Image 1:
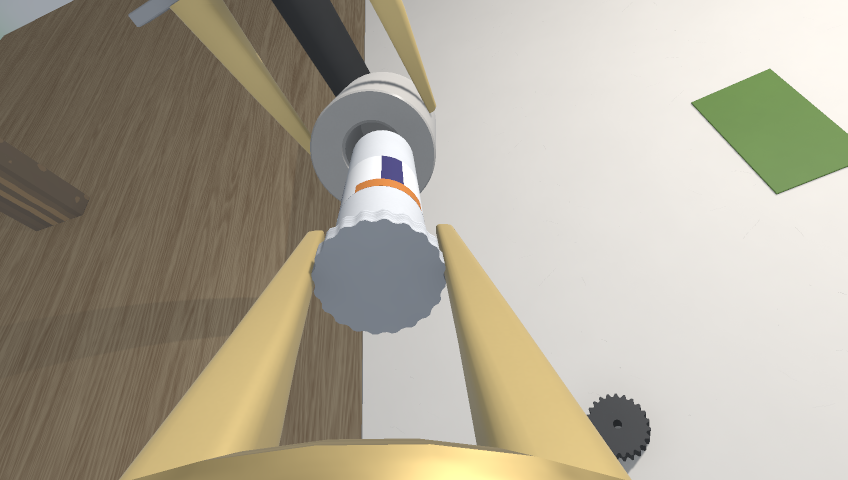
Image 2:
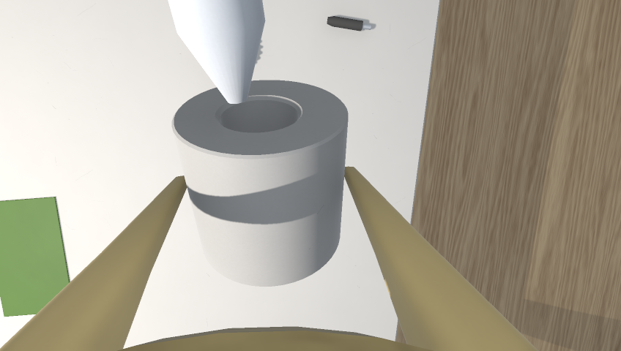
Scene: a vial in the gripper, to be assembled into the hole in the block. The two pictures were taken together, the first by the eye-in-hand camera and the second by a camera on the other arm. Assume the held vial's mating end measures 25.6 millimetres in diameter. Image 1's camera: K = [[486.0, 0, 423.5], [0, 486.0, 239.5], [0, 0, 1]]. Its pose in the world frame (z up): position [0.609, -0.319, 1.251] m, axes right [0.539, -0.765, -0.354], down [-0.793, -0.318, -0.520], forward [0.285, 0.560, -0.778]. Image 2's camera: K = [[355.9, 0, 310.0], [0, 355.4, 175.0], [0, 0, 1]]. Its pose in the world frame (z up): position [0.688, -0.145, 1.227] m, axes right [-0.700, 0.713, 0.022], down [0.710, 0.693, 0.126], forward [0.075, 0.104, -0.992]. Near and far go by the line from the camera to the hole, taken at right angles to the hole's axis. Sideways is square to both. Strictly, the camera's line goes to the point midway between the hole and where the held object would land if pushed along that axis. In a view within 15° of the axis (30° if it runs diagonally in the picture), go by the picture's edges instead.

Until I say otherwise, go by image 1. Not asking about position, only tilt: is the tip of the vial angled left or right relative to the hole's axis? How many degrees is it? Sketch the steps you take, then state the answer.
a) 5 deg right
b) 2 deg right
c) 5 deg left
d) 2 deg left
Tip at [383, 145]
50 mm back along its center line: [382, 183]
If it were straight, that would be at [369, 183]
The difference has a component of 11.9 px right
At about 2.77 px/mm, that's 11.9 / 2.77 = 4.3 mm
Its rear end leans asin(4.3 / 50) = 5° that way, so its tip points left
Final answer: c
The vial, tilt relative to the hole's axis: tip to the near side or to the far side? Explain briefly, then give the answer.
If it were straight, the vial would be seen about 17° from end-on
It's seen about 15° from end-on
Its rear end leans 17 - 15 = 2° to the near side, so its tip points to the far side
Final answer: Far side
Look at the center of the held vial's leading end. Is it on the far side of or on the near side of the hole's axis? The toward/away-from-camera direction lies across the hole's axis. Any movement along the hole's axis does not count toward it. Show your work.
Image 1: tip at [383, 145], hole at [373, 151]
Image 2: tip at [237, 100], hole at [259, 111]
Let g be the gap along the axis, d the offset away from image 1's camera, and s the offset to the right in image 1
s ≈ 3.4 mm
In image 1 it looks -4.1 mm out along the axis: 0.3 g + 0.95 d - 0.02 s = -4.1
In image 2 it looks 4.3 mm out along the axis: 0.91 g + 0.25 d + 0.34 s = 4.3
Solving: g = 5.1 mm, d = -5.8 mm
Final answer: Near side
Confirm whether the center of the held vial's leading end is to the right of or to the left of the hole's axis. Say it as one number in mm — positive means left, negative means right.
-3.4
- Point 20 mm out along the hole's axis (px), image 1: [367, 164]
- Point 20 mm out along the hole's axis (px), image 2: [253, 52]
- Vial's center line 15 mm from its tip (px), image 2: [227, 53]
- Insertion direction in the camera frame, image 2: [0.00, 0.81, 0.58]
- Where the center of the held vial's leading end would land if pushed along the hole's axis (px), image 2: [239, 114]
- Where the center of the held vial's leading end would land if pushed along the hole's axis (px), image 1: [384, 142]
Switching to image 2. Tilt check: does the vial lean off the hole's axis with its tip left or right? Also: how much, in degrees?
5 deg right
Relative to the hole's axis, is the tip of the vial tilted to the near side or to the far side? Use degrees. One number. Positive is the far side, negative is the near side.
-3
